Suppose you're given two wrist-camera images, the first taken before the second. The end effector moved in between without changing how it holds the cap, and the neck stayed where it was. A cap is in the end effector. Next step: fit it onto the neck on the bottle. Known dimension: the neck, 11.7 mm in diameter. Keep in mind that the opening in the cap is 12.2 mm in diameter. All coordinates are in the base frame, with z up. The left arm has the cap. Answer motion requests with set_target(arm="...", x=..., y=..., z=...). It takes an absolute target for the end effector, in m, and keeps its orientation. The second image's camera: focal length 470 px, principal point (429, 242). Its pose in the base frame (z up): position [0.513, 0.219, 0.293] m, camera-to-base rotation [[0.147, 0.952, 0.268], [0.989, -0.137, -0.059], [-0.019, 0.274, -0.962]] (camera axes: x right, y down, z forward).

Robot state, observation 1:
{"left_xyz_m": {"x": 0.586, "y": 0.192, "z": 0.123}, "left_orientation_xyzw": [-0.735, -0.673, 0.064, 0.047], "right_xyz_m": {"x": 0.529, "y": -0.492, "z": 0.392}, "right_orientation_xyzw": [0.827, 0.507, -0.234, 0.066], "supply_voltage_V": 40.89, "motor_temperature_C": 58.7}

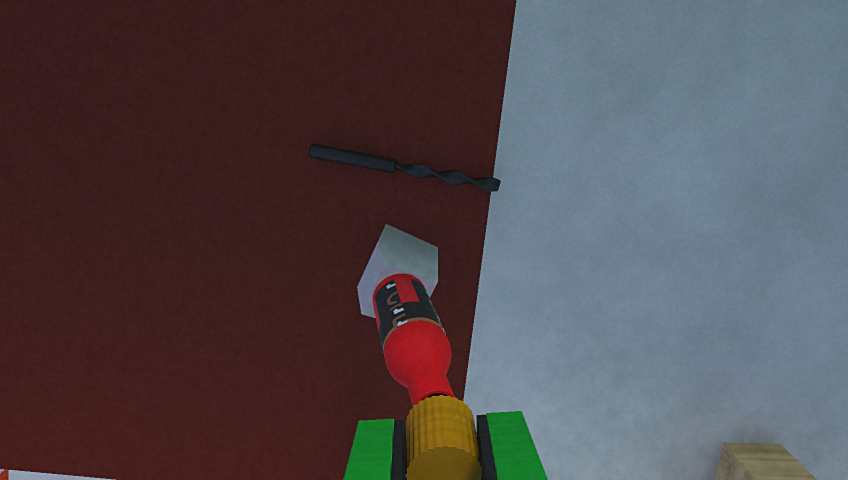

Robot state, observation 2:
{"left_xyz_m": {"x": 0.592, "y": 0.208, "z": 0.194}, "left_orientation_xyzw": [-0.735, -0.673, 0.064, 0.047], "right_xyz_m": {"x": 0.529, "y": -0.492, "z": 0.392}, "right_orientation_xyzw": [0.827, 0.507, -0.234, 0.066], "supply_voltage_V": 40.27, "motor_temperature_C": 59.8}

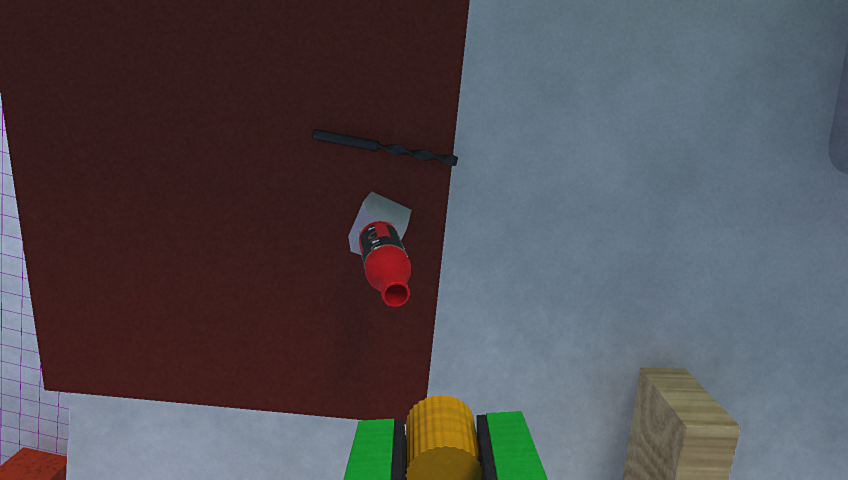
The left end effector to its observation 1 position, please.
set_target(arm="left", x=0.586, y=0.192, z=0.123)
